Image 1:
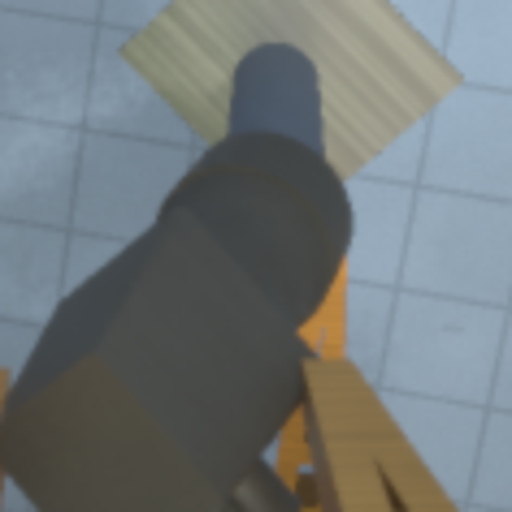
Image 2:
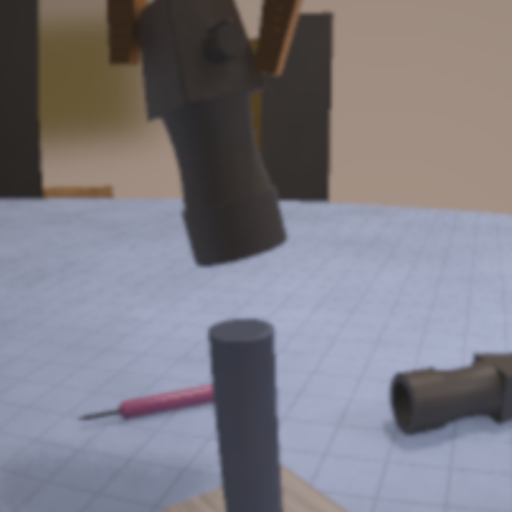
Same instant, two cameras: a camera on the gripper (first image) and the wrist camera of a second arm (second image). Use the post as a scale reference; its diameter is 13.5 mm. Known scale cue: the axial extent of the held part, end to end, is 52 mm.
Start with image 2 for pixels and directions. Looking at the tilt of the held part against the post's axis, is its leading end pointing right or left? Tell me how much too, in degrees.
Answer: Right, 13 degrees
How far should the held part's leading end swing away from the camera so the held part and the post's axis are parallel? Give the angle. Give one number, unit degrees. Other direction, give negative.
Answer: 3
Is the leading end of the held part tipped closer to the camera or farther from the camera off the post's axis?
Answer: Closer
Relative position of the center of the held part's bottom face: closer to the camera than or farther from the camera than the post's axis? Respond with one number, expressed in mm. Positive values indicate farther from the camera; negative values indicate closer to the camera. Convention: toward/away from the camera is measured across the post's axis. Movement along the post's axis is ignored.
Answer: 5.5
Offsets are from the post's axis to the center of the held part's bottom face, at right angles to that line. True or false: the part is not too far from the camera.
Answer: False
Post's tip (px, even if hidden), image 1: (273, 208)
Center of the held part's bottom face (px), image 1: (267, 213)
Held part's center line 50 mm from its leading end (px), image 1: (111, 454)
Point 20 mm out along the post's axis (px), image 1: (272, 281)
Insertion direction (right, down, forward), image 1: [0.11, -0.19, 0.97]
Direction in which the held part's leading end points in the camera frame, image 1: [0.34, -0.18, 0.92]
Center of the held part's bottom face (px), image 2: (241, 252)
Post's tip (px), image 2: (241, 329)
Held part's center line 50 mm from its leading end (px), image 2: (184, 9)
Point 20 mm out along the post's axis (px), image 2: (237, 230)
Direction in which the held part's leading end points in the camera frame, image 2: [0.20, 0.92, 0.34]
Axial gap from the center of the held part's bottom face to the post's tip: 14.4 mm
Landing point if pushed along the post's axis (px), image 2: (244, 319)
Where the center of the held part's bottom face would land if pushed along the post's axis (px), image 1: (268, 165)
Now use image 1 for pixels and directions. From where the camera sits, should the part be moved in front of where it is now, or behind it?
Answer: behind
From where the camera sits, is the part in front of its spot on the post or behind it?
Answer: in front
